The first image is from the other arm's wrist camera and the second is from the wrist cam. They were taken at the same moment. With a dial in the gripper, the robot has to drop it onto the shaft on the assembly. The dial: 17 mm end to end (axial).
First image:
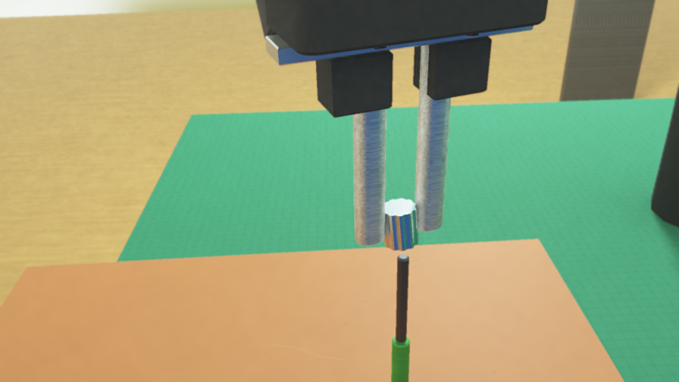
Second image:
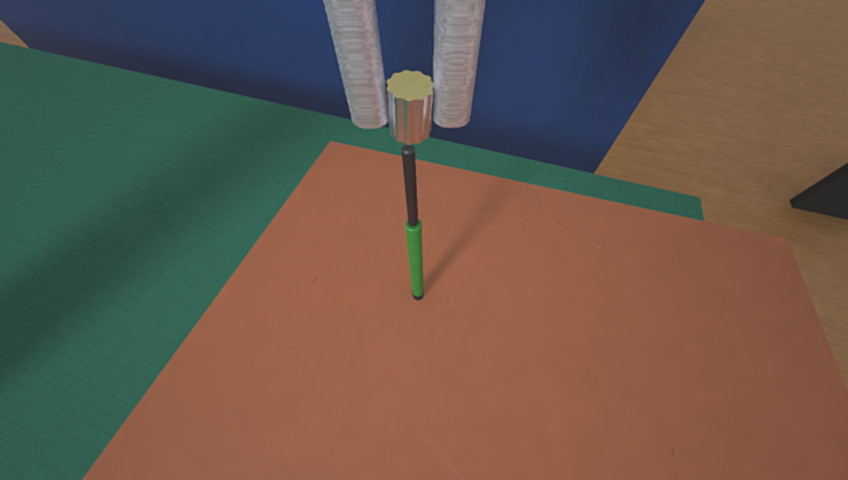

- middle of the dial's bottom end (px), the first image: (401, 241)
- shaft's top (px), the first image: (403, 256)
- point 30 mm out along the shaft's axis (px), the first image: (404, 196)
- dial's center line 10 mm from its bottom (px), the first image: (399, 221)
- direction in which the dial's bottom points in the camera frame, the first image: [0.12, 0.89, 0.45]
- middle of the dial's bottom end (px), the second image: (409, 129)
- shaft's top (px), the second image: (408, 147)
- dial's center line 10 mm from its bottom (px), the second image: (410, 104)
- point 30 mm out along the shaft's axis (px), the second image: (402, 64)
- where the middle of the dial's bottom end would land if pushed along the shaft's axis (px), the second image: (410, 147)
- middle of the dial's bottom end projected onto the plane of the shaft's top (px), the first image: (400, 256)

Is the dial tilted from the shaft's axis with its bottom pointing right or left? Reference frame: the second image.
left

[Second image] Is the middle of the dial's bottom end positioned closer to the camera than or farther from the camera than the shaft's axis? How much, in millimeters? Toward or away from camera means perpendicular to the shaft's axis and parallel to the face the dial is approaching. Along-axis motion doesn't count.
0.1 mm closer

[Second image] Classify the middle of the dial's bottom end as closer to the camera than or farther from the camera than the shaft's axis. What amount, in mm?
0.1 mm closer

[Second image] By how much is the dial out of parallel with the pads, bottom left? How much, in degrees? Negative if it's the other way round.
3.7

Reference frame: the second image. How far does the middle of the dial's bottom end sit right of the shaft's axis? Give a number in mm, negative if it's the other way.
1.1

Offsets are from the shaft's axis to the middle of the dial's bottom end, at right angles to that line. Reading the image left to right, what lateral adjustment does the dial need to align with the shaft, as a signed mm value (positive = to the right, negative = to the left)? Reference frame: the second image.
-1.1 mm
